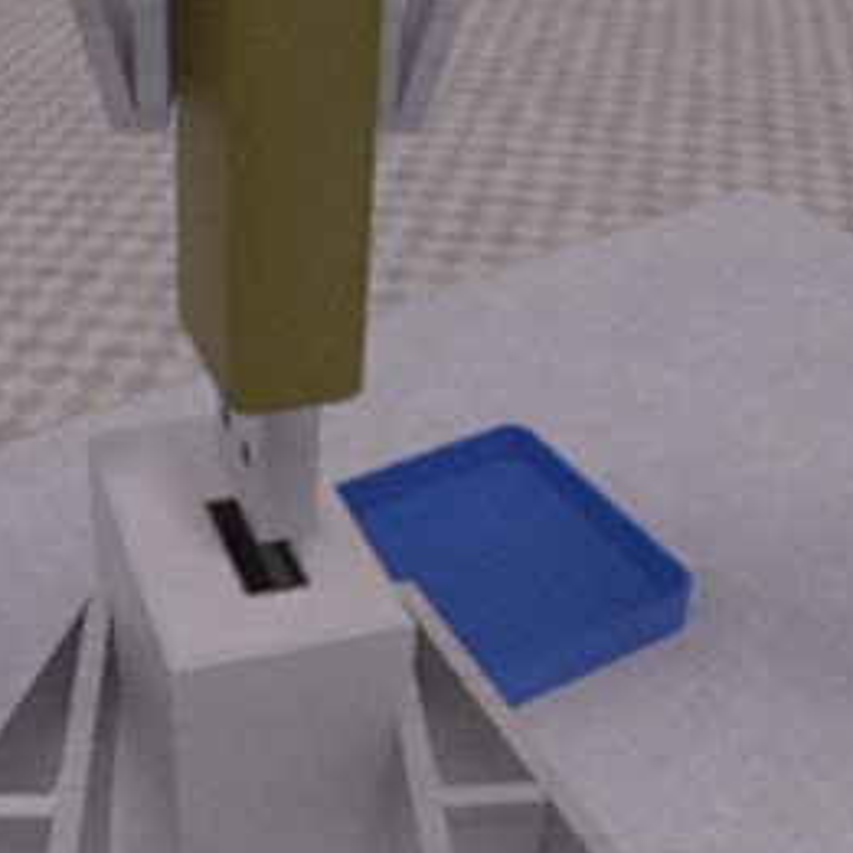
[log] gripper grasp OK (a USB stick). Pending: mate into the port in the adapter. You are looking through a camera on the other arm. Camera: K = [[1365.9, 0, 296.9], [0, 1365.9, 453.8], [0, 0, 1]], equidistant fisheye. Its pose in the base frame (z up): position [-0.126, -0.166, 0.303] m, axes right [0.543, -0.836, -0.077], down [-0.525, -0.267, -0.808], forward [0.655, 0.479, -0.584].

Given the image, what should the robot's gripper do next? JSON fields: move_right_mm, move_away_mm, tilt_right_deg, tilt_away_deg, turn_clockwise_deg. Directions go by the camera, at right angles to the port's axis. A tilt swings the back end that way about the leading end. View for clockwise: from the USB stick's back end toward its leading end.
{"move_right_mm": -0.7, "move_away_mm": -2.2, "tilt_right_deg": 0, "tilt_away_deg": 0, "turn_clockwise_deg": 1}

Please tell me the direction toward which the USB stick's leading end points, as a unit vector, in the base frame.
[-0.09, 0.06, -0.99]

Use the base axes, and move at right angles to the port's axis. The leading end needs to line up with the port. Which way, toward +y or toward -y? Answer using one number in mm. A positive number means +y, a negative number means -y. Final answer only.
-0.7

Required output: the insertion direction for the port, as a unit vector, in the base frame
[-0.09, 0.06, -0.99]

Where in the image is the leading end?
(264, 494)

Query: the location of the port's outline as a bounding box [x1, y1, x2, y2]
[203, 493, 310, 596]

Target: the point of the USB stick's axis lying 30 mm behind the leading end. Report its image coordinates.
(270, 120)

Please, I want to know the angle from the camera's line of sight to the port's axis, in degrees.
53 degrees

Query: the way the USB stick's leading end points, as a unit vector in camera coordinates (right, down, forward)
[-0.02, 0.84, 0.55]

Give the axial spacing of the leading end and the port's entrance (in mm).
3.0 mm

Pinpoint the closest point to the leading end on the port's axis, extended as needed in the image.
(255, 510)

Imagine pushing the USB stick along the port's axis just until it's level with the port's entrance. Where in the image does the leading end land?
(263, 525)
